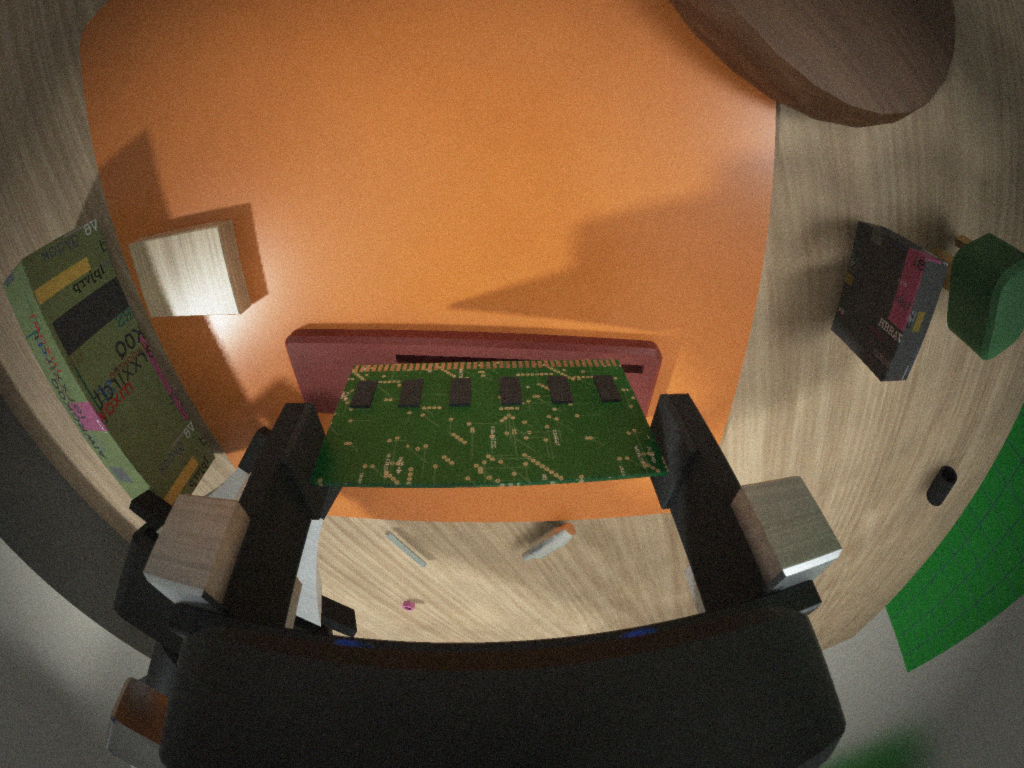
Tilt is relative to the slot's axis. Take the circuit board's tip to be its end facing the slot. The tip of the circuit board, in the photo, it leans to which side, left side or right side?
left

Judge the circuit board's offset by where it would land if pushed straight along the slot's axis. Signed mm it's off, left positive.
10.8 mm

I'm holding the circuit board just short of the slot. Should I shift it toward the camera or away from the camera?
I should shift it away from the camera.
